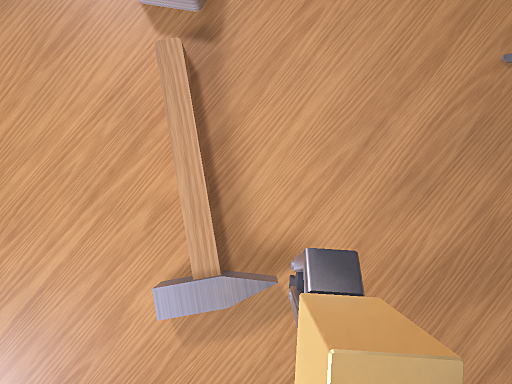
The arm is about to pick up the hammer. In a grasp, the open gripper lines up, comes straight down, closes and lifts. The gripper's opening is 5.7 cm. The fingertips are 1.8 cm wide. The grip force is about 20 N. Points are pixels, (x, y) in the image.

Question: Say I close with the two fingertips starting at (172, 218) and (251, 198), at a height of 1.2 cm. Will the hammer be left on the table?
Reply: No.
